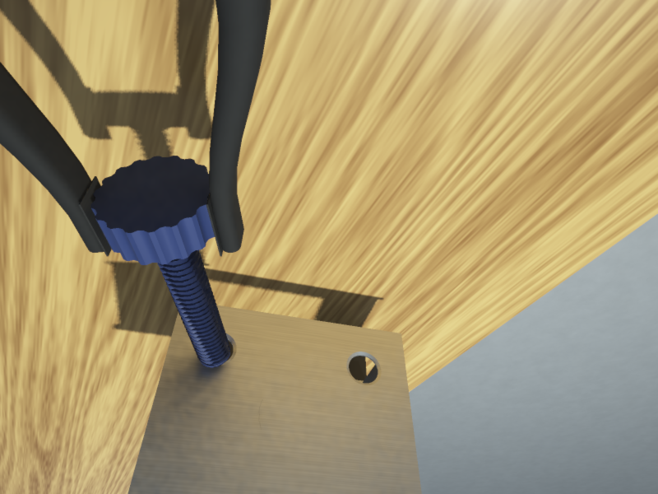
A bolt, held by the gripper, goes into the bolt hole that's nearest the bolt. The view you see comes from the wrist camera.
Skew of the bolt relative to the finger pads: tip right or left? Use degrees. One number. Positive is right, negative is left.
0

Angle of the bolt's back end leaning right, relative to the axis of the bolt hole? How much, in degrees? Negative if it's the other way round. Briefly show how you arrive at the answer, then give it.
Tip at [214, 353]
50 mm back along its center line: [191, 292]
If it were straight, that would be at [224, 294]
The difference has a component of 33.0 px left
At about 2.5 px/mm, that's 33.0 / 2.5 = 13.2 mm
Its back end leans asin(13.2 / 50) = 15° that way, so its tip points right
Answer: -15

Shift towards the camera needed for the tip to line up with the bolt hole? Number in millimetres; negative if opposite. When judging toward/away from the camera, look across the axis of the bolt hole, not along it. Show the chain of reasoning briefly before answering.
Tip at [214, 353], bolt hole at [216, 348]
Gap along the axis ≈ 3.1 mm
Pushed straight in, it lands at [214, 356]
Its miss has a component of 8.8 px closer to the camera
Scale that way ≈ 1.81 px/mm
Offset = 8.8 / 1.81 = 4.9 mm
Answer: -4.9

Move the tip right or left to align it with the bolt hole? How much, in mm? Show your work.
Tip at [214, 353], bolt hole at [216, 348]
Gap along the axis ≈ 3.1 mm
Pushed straight in, it lands at [214, 356]
Its miss has a component of 1.1 px left
Scale that way ≈ 2.04 px/mm
Offset = 1.1 / 2.04 = 0.5 mm
Answer: 0.5 mm right

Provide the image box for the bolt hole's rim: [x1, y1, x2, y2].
[199, 333, 233, 363]

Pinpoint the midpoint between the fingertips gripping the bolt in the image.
[169, 241]

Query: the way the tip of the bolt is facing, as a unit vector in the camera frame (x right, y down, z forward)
[0.00, 0.68, 0.73]
